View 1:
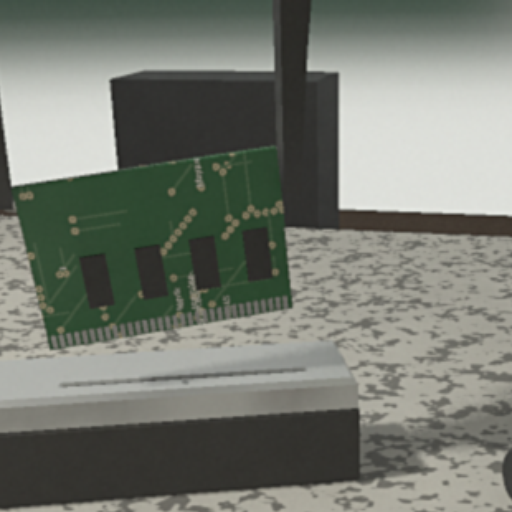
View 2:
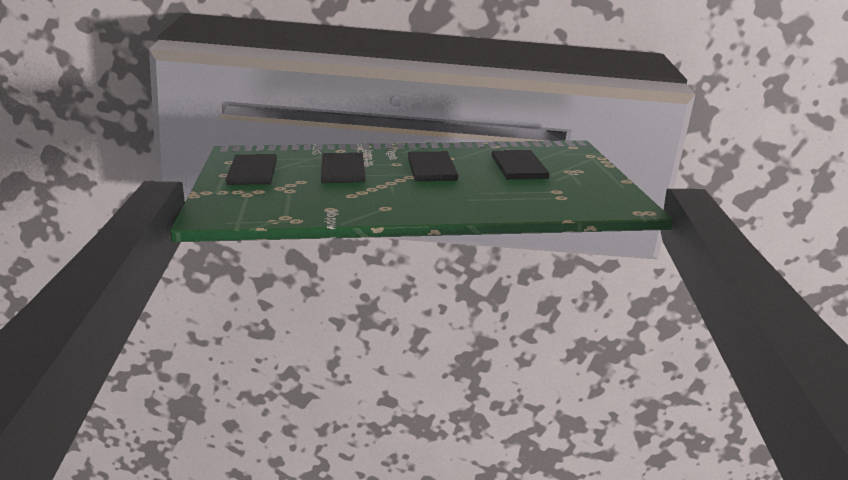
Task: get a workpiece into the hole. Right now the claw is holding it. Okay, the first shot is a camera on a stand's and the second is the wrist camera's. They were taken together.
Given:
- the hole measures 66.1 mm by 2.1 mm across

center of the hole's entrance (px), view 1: [184, 377]
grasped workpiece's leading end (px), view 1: [173, 328]
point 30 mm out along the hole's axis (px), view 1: [177, 268]
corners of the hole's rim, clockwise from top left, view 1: [64, 383], [300, 368], [301, 370], [64, 386]
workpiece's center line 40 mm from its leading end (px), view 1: [148, 180]
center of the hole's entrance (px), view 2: [394, 124]
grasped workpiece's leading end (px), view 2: [404, 147]
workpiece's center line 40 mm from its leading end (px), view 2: [425, 222]
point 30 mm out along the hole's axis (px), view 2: [388, 185]
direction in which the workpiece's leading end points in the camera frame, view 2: [-0.09, -0.35, 0.93]
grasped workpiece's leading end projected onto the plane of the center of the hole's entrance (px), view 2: [406, 121]
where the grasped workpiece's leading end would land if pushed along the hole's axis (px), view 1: [177, 378]

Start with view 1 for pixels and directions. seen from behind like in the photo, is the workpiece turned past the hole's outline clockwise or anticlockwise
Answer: anticlockwise

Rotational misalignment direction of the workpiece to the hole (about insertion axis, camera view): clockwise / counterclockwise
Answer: counterclockwise

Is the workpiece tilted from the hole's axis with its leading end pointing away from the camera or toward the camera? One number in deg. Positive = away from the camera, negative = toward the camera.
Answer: 7

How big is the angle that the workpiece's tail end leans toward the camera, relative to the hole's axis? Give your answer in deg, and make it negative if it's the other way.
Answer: 7

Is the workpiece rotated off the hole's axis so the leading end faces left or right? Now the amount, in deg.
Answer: right, 5 degrees

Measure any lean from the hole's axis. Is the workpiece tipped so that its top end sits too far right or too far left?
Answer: left

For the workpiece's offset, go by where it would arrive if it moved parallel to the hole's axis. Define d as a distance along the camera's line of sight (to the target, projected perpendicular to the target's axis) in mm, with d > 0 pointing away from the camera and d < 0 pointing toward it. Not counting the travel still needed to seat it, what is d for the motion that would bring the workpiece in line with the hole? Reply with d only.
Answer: 0.8

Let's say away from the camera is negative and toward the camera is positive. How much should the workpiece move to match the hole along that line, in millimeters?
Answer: -0.8 mm

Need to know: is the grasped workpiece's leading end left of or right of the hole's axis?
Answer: left
